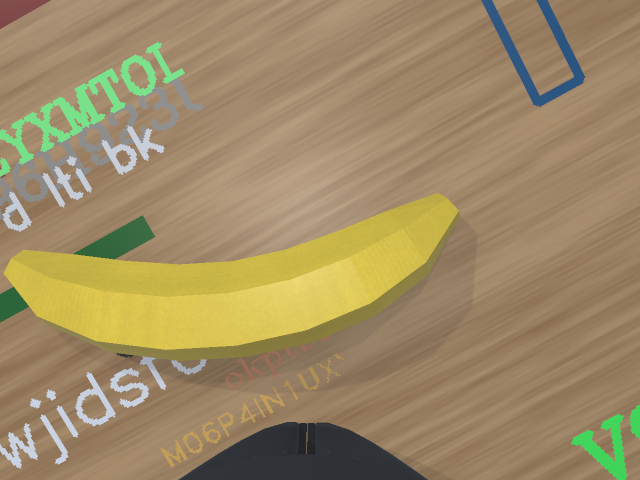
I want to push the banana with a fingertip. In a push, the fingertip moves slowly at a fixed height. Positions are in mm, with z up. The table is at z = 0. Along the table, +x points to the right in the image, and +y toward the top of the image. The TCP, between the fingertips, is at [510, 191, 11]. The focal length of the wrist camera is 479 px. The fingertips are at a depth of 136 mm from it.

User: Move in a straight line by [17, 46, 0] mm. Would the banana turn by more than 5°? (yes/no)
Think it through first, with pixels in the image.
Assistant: The push goes from [307, 431] to [366, 268].
In the image, it goes mostly up.
The center of mass is at [237, 292].
The push's line passes right of the center of mass.
Pushing up, right of the center of mass, turns it counterclockwise.
Answer: yes

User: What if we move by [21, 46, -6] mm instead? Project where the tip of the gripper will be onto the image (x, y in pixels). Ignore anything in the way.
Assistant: [381, 265]

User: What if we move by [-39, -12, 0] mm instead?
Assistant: [169, 474]

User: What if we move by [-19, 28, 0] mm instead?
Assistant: [239, 334]

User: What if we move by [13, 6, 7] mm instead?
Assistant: [355, 419]
